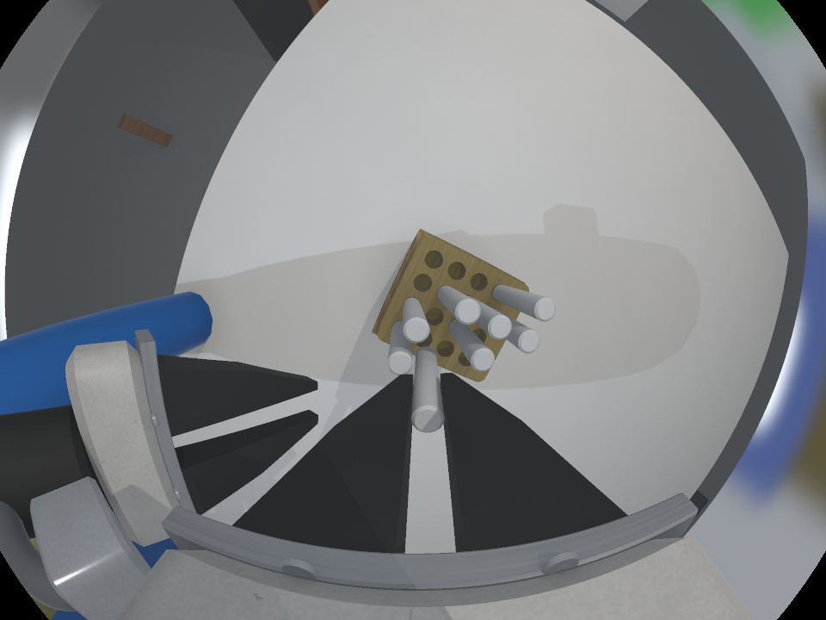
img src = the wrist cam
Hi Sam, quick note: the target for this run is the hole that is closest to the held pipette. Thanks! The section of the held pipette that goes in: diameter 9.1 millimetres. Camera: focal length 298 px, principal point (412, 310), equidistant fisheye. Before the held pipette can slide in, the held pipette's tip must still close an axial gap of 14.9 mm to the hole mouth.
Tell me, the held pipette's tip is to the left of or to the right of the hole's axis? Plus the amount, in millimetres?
right, 0.2 mm
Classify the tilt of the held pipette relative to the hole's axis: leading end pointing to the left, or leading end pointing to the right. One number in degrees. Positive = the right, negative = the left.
4
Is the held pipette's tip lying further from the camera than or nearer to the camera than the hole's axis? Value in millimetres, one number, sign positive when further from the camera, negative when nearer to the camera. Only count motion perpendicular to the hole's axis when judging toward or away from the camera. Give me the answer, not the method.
-0.1
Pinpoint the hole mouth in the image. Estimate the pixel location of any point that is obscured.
(423, 338)
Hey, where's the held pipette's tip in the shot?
(425, 345)
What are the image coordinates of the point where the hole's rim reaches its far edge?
(425, 347)
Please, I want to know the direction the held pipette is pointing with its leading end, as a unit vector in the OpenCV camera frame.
[0.03, -0.18, 0.98]
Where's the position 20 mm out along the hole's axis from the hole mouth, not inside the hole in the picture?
(426, 348)
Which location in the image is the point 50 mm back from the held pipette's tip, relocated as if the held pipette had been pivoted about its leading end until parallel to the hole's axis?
(435, 382)
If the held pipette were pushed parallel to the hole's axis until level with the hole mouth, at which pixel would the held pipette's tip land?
(423, 338)
